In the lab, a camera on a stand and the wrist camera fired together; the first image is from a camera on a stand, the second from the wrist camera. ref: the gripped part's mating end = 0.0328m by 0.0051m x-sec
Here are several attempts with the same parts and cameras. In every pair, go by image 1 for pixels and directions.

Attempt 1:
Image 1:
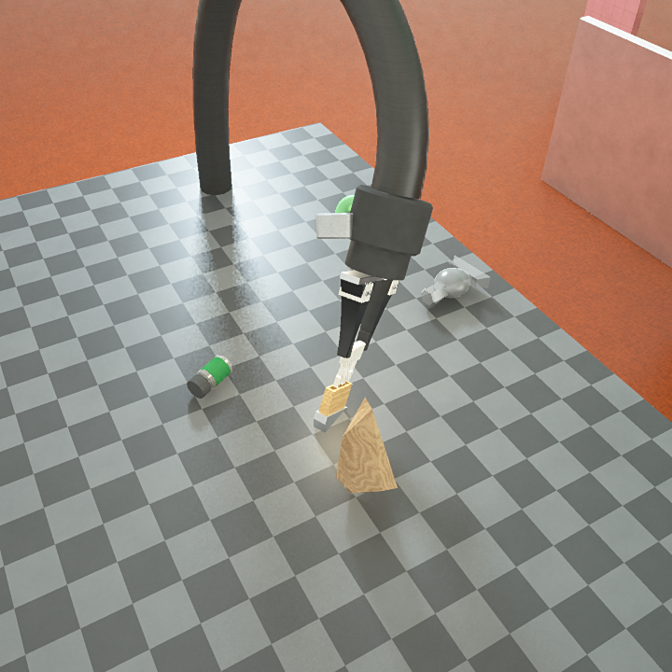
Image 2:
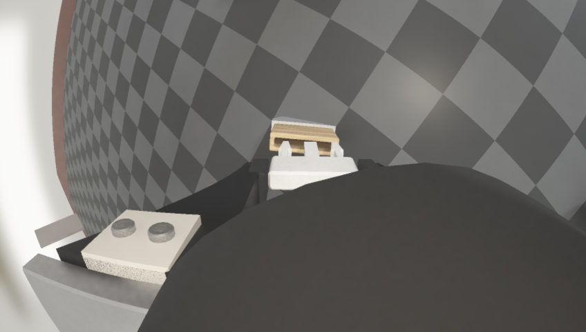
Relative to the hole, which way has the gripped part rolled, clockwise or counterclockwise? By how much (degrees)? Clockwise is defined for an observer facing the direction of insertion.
Counterclockwise, 4°
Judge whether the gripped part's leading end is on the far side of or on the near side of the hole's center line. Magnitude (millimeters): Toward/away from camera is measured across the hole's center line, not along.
Far side, 3 mm
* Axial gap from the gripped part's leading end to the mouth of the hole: 2 mm

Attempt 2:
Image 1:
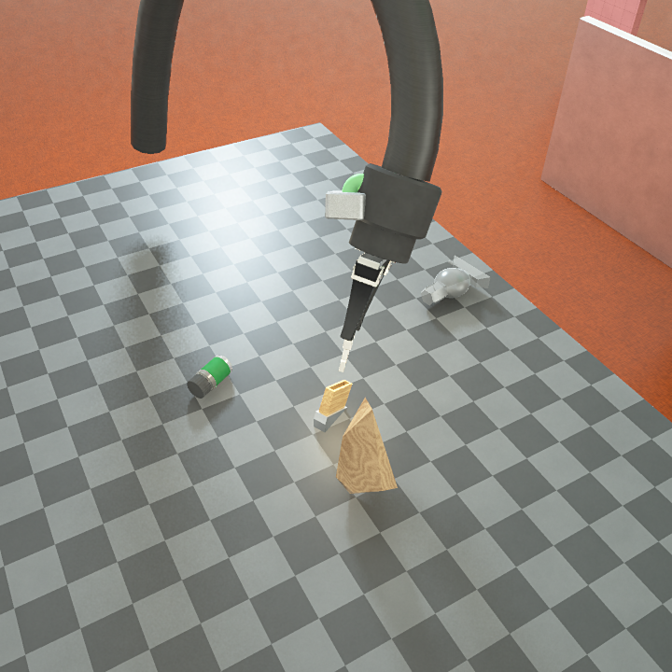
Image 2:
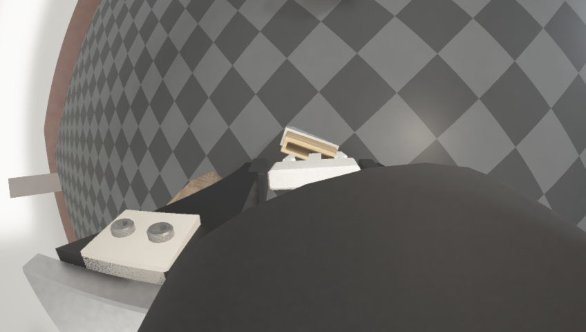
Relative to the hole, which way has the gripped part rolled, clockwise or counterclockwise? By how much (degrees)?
Counterclockwise, 24°
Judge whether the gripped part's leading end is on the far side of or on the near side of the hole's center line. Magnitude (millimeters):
Far side, 1 mm
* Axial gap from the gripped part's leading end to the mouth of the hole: 21 mm

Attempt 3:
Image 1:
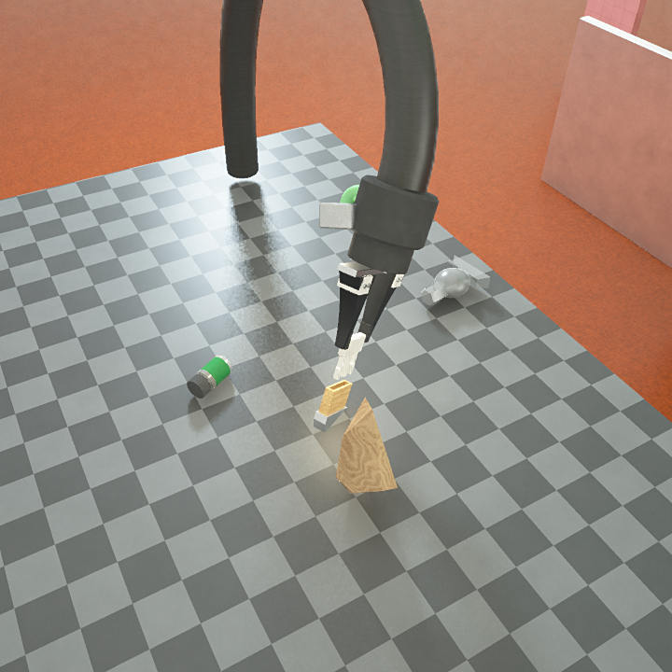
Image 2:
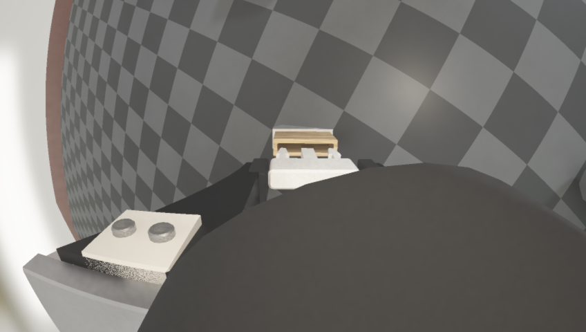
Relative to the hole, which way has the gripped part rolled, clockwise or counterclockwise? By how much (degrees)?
0°
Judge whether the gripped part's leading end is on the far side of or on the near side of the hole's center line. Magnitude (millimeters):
0 mm
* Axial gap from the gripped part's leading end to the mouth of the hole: 11 mm

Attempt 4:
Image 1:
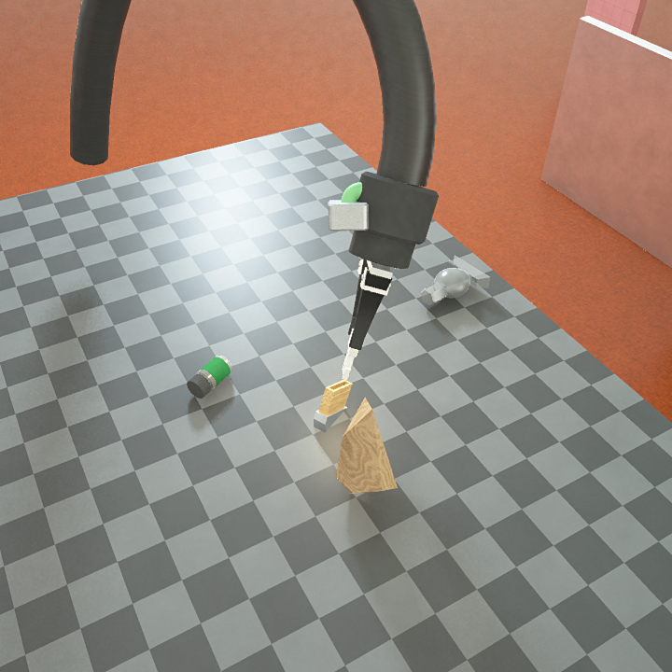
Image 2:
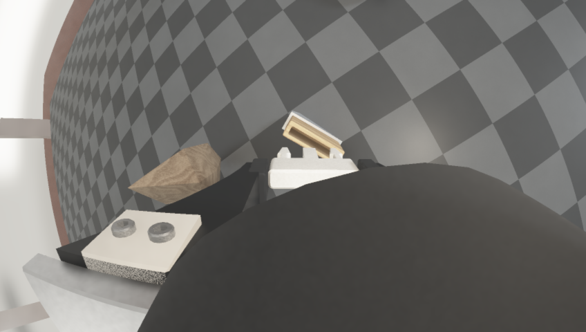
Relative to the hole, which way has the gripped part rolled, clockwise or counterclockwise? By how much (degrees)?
Counterclockwise, 29°
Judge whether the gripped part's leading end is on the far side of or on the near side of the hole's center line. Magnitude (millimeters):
Near side, 3 mm
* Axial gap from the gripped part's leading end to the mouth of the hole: 14 mm

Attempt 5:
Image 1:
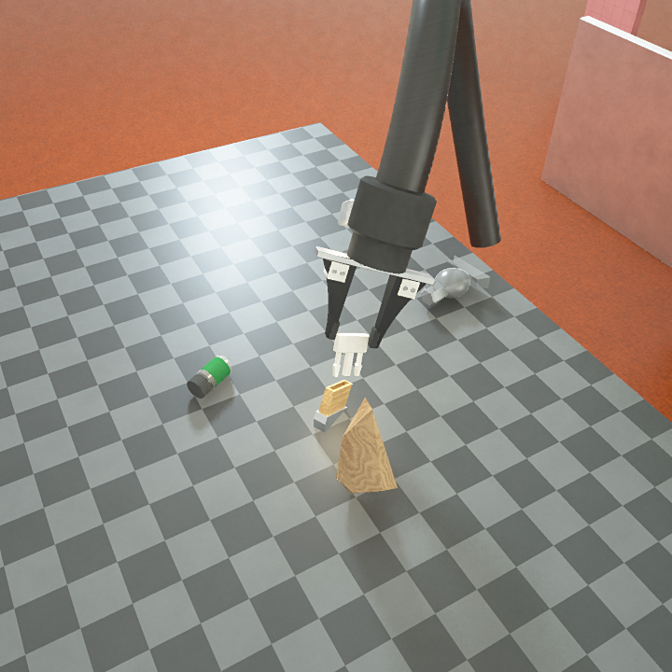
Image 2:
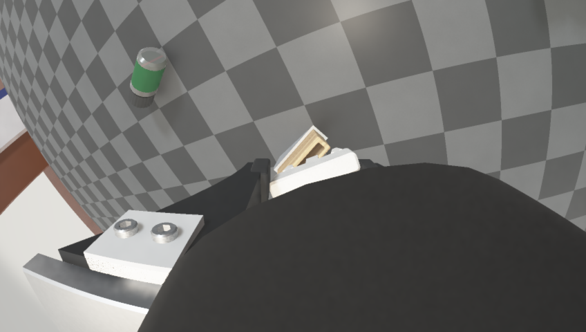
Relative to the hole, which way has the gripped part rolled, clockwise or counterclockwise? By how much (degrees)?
Clockwise, 28°
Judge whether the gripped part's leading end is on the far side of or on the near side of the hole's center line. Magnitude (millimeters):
Far side, 7 mm
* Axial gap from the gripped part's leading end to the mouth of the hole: 9 mm

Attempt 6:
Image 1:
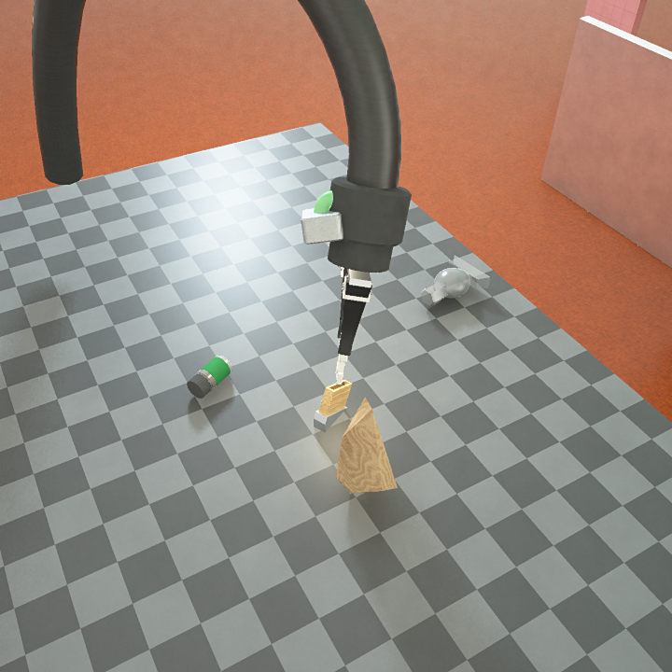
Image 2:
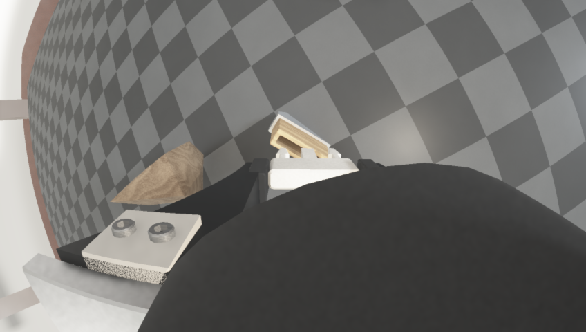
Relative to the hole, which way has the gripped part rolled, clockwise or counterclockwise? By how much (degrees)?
Counterclockwise, 31°
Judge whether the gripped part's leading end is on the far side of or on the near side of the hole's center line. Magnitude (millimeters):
Far side, 1 mm
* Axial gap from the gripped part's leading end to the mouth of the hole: 6 mm
